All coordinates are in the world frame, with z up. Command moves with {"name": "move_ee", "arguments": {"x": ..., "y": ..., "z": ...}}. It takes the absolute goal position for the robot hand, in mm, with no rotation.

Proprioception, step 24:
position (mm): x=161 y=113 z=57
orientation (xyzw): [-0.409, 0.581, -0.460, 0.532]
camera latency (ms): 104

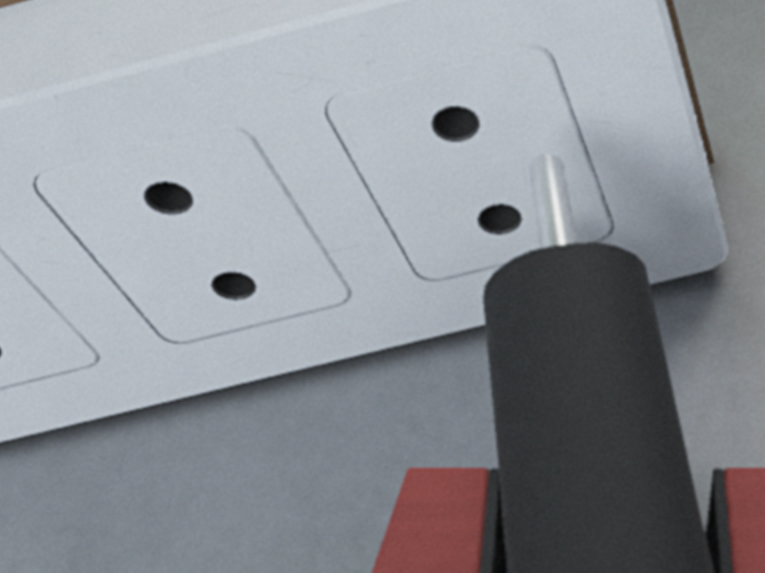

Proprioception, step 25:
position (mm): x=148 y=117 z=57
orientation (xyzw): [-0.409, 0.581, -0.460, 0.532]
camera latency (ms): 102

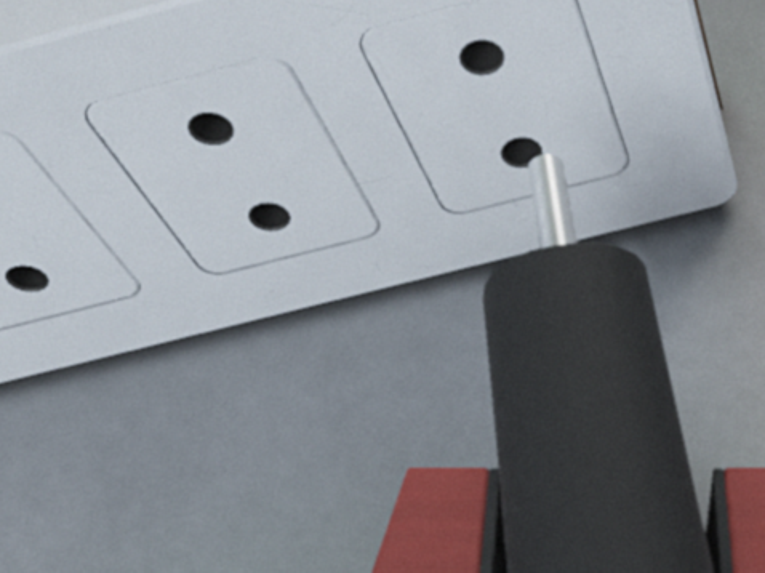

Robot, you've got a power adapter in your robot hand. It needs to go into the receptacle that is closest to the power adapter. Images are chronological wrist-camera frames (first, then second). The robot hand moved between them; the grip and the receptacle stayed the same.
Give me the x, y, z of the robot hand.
x=148 y=117 z=57
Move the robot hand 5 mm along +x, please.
{"name": "move_ee", "arguments": {"x": 153, "y": 117, "z": 57}}
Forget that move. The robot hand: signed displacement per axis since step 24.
x=-13 y=4 z=0
